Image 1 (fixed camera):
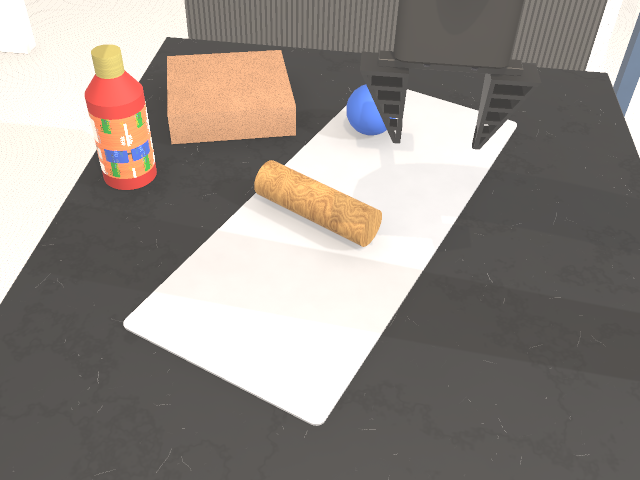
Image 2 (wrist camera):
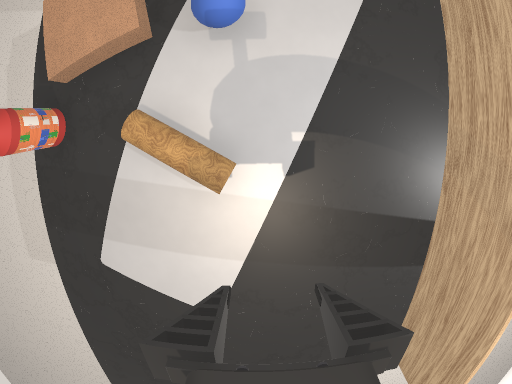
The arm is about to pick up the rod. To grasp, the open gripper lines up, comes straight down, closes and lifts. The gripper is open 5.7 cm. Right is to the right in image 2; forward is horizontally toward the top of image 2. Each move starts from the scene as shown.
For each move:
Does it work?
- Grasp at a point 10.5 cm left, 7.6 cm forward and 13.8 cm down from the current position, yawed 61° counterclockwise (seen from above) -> Yes
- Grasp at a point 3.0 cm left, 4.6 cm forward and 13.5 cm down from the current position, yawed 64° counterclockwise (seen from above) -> No
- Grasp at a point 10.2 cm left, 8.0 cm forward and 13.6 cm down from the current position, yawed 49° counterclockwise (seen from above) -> Yes
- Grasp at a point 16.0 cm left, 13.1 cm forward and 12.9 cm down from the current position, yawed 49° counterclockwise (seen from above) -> No
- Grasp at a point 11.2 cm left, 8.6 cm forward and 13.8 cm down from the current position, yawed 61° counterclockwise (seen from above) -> Yes
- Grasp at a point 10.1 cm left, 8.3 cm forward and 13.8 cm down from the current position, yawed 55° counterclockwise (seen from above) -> Yes
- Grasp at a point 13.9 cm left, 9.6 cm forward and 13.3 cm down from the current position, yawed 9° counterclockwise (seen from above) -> No
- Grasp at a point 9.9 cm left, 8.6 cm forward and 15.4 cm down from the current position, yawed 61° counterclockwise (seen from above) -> Yes
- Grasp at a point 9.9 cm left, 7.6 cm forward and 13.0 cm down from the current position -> No
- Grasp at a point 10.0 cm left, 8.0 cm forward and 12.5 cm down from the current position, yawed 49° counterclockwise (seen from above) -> No
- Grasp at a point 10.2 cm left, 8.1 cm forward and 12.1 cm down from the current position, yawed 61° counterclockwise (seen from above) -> No
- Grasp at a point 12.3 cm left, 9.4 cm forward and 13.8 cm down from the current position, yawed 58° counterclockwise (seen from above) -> Yes
